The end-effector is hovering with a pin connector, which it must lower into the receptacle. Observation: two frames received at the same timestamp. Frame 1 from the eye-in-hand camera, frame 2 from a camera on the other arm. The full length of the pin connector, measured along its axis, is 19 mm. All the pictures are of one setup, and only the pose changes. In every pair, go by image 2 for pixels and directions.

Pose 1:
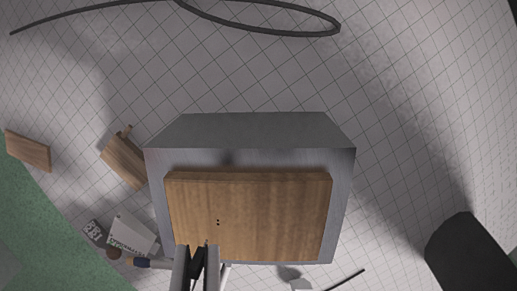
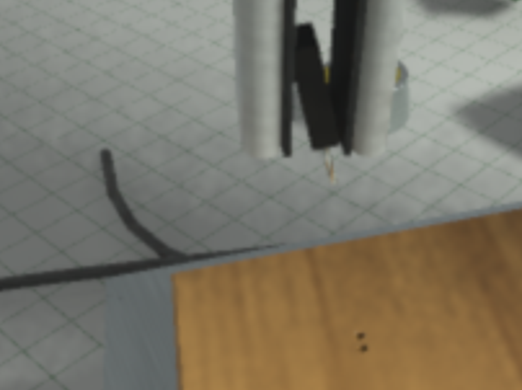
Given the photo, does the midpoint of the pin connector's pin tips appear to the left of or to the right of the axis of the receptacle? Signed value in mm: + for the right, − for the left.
-1.1
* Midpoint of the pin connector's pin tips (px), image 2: (331, 176)
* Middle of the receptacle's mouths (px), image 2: (361, 341)
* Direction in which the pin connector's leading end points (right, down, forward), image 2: [0.10, 0.69, 0.72]
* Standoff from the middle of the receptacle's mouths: 23.5 mm

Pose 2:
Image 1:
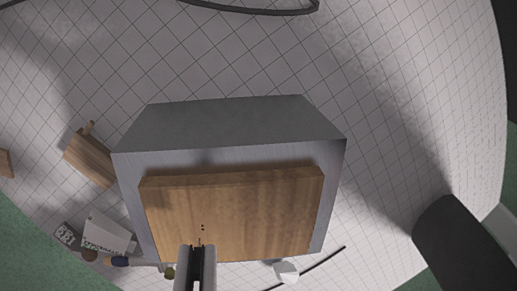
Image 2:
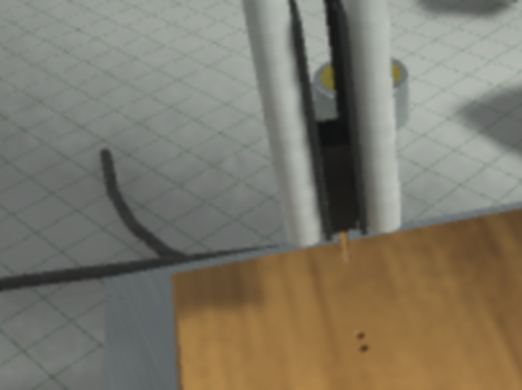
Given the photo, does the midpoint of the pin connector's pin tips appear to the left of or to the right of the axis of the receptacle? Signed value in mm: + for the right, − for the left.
-0.7
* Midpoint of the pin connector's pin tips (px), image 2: (345, 254)
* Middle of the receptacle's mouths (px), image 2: (361, 341)
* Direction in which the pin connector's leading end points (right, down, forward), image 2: [0.03, 0.70, 0.72]
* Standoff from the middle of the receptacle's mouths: 12.5 mm

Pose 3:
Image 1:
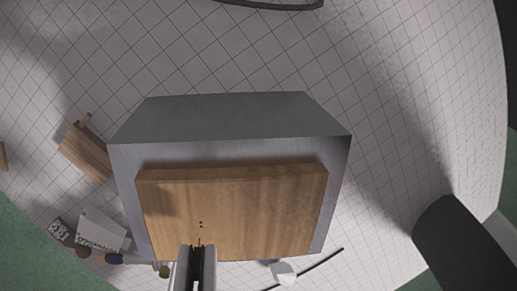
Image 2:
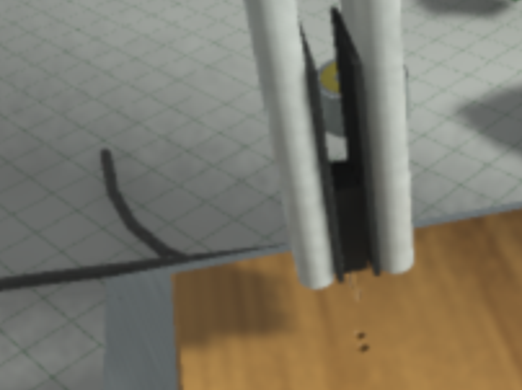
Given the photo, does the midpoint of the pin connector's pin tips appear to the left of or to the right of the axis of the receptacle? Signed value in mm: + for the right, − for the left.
0.0
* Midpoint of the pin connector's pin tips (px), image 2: (355, 292)
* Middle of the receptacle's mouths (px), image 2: (361, 341)
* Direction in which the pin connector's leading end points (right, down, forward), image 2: [0.03, 0.70, 0.72]
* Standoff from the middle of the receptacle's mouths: 9.7 mm
